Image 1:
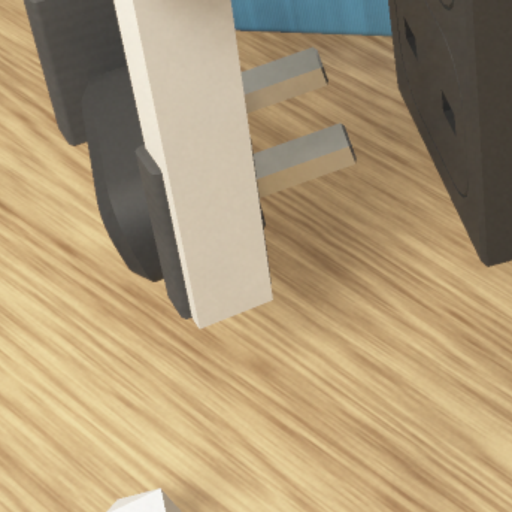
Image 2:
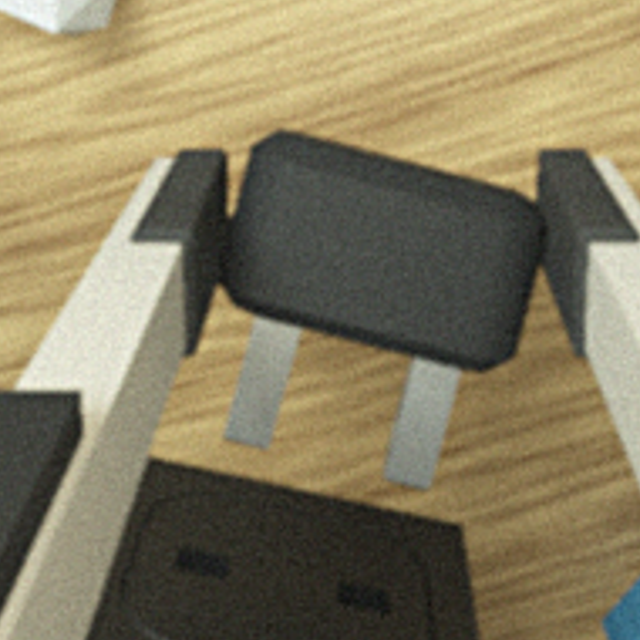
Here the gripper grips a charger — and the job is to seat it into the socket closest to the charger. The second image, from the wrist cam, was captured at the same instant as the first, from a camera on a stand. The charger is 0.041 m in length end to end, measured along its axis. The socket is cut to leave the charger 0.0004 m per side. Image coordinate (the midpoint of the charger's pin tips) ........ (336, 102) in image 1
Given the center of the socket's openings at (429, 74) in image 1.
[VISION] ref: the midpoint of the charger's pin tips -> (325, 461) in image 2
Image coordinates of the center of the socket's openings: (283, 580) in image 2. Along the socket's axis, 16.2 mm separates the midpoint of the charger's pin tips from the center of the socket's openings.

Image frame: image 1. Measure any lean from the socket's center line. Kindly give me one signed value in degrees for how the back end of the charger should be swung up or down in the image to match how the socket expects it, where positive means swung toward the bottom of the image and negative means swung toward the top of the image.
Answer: -5.8°

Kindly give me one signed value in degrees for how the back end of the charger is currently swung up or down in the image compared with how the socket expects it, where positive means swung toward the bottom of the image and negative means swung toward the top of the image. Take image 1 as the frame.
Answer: +5.8°
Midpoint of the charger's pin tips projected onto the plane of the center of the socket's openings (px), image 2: (298, 570)

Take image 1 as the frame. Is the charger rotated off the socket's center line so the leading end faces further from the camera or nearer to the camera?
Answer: Nearer

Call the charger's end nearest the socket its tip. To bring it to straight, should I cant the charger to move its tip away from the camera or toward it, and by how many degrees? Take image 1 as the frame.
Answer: Tip away from the camera, 7.2°
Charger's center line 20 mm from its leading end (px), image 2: (364, 315)
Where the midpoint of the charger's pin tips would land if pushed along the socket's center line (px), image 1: (426, 80)
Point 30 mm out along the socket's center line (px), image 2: (333, 372)

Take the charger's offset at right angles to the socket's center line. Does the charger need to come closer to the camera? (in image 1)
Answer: Yes.

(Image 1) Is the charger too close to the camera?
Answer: No.
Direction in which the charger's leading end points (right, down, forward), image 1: [0.94, -0.34, 0.05]
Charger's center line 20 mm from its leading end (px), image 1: (225, 141)
